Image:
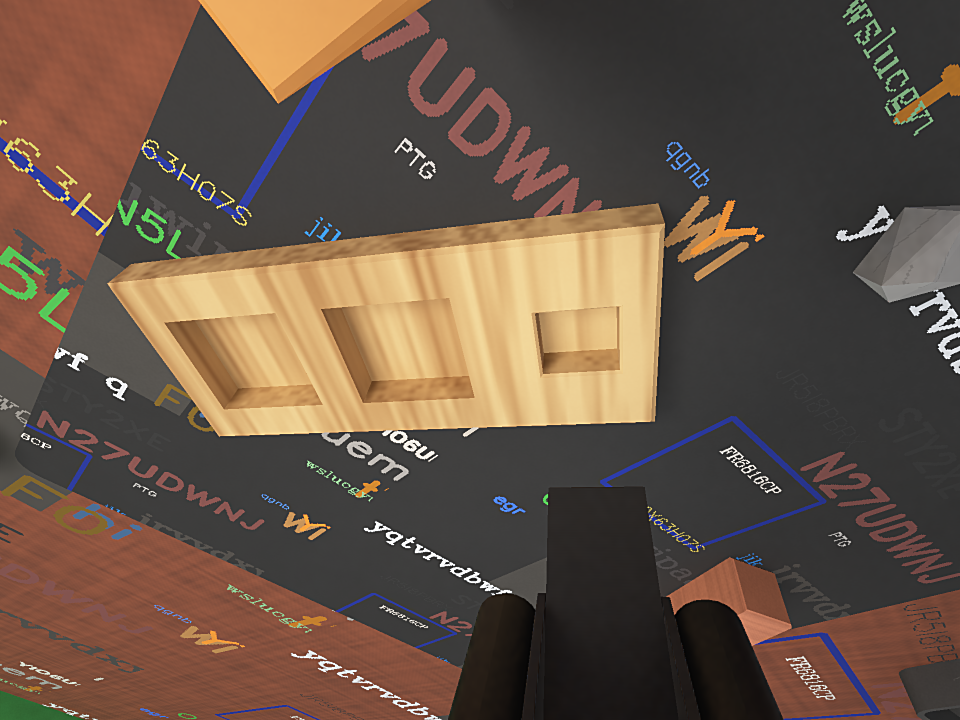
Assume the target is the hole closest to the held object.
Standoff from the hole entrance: 44.4 mm
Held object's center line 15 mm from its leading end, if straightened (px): x=602, y=604
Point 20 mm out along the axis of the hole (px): x=581, y=407
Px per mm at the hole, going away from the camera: 3.4
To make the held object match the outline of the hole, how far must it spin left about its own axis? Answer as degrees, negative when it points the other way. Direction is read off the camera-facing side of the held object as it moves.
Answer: 0
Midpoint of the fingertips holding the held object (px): x=605, y=655
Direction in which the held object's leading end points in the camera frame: [0.12, -0.65, 0.75]
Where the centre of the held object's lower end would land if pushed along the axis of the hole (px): x=586, y=343
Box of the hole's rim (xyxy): [534, 308, 620, 375]
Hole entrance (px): x=578, y=344
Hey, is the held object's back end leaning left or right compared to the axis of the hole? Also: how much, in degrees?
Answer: 0°
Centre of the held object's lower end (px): x=597, y=512
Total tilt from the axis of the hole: 0°
